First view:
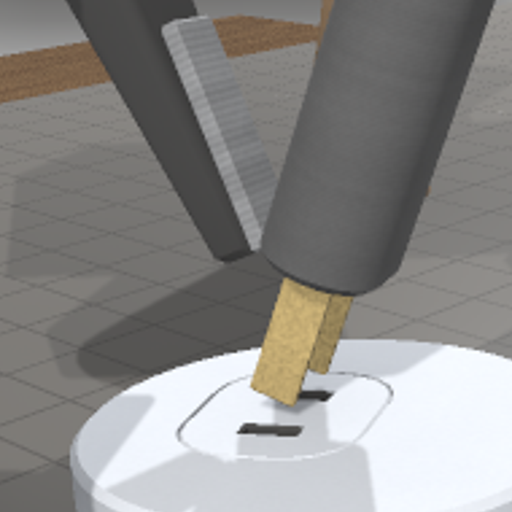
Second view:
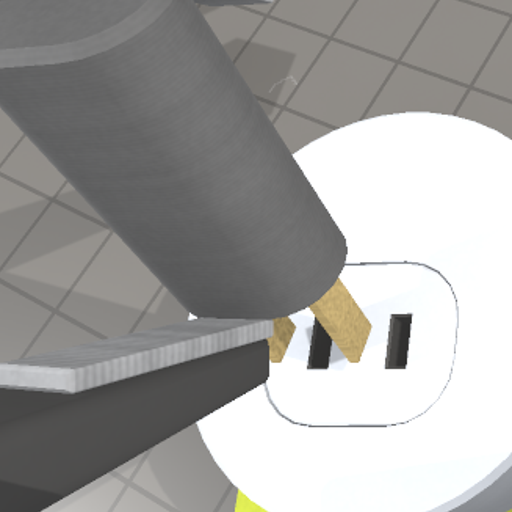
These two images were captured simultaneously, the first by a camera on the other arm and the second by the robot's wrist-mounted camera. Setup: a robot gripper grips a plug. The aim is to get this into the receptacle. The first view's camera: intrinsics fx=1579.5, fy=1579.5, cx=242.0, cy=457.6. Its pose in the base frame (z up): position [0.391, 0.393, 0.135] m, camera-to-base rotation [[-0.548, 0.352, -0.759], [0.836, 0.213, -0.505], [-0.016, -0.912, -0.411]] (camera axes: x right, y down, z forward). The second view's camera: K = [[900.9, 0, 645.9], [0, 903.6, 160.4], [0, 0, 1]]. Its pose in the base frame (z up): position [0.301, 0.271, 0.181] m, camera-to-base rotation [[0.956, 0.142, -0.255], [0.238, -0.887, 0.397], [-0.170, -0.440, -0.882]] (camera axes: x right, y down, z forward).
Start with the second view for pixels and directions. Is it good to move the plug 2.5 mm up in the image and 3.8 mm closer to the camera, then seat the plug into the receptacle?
Not yet. Swing the plug's back end 19.9° down in the image and 8.6° closer to the camera, pivoting on its tip. Then make that move, and slide it straight in.
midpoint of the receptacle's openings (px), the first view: [286, 411]
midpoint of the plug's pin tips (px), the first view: [289, 381]
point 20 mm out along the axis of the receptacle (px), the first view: [275, 265]
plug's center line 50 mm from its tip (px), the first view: [409, 20]
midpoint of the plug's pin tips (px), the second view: [323, 345]
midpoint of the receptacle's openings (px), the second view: [359, 341]
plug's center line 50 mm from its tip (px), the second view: [136, 102]
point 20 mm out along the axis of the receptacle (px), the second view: [290, 312]
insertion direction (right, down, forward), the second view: [0.17, 0.38, 0.91]
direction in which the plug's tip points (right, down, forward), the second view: [0.17, 0.69, 0.70]
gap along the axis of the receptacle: 2.6 mm
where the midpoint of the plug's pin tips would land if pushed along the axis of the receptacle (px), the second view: [332, 348]
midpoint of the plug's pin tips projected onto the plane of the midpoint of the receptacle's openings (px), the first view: [290, 399]
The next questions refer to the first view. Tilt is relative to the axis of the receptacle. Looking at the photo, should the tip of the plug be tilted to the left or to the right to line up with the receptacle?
To the right.
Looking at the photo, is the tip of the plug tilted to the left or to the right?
To the left.
